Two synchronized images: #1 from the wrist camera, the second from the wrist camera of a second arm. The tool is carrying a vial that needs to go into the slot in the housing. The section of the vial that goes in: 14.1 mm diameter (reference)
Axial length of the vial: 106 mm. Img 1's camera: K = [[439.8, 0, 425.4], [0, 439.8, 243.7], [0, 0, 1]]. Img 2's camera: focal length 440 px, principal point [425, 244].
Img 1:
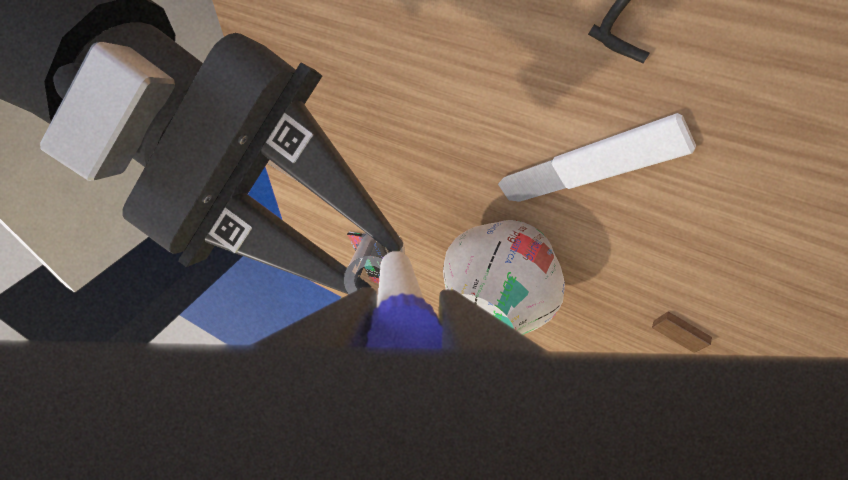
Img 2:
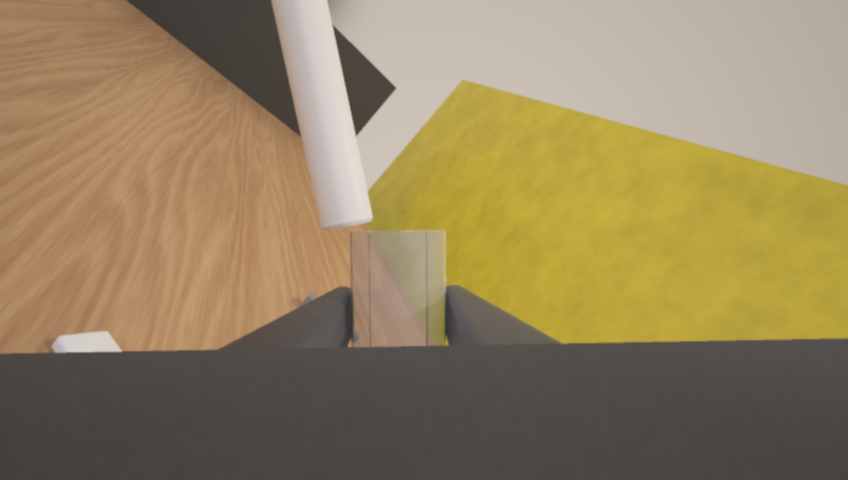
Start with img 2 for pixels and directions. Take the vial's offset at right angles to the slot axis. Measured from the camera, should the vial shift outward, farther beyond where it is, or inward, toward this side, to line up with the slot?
Inward

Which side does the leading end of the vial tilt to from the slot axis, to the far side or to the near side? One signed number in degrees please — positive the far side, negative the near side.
1

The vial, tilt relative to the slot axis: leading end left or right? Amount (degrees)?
right, 11 degrees

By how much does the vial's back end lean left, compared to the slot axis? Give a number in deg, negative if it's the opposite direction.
11
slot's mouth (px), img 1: [370, 281]
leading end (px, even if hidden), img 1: [395, 266]
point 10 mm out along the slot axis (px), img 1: [367, 289]
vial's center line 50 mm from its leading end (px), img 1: [398, 289]
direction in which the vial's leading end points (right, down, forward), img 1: [-0.09, -0.11, 0.99]
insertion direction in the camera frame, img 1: [0.00, -0.28, 0.96]
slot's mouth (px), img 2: [397, 231]
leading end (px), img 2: [348, 226]
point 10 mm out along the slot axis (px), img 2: [397, 192]
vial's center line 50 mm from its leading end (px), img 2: [308, 41]
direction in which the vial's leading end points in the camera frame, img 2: [0.20, 0.98, 0.07]
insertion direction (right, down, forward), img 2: [0.01, 1.00, 0.04]
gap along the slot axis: 1.4 mm
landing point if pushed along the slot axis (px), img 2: [348, 231]
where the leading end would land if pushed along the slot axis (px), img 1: [396, 265]

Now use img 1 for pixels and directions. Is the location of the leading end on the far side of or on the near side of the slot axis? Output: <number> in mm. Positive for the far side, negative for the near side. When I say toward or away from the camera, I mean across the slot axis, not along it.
-10.9

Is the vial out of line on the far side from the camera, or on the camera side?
On the camera side, 10.9 mm.
